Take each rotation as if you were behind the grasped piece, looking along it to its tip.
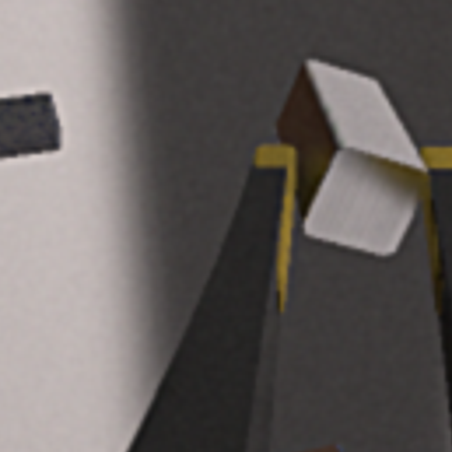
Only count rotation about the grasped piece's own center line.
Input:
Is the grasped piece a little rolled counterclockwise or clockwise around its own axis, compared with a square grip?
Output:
clockwise
